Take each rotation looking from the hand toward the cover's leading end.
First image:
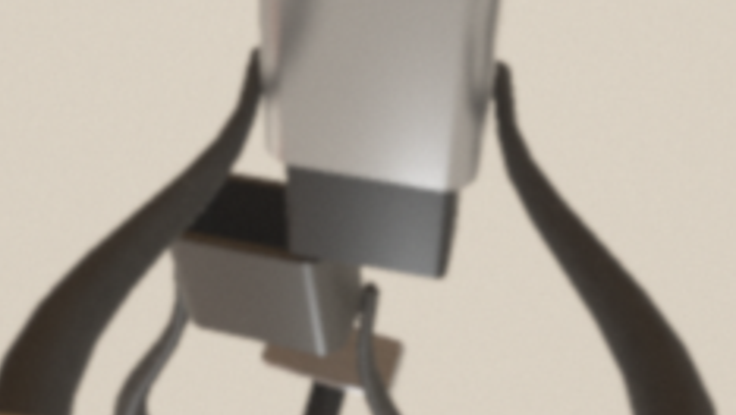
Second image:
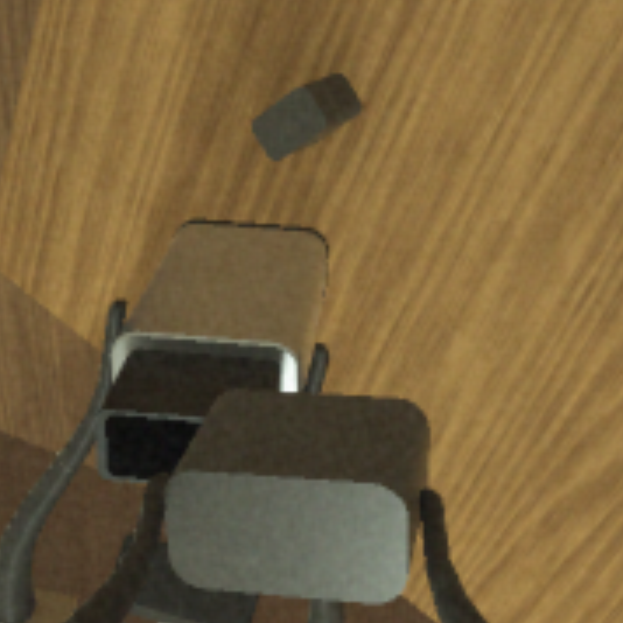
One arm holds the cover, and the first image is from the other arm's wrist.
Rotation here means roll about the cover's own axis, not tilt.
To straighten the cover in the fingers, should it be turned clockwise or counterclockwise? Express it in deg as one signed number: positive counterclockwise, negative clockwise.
-5
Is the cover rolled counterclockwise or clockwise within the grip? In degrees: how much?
counterclockwise, 5°
